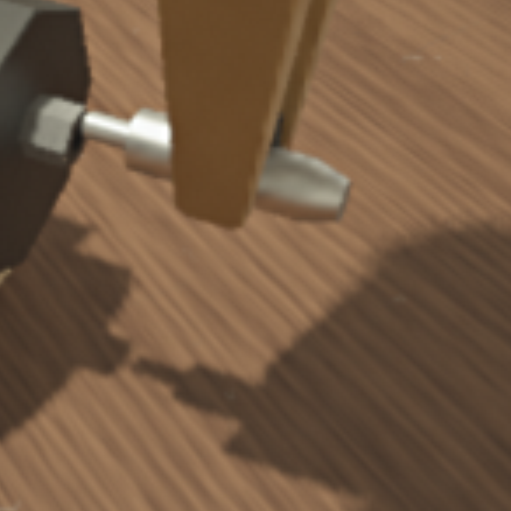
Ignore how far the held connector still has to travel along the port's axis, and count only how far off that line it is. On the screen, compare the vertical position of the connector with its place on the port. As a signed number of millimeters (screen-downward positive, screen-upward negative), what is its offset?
-3.2 mm
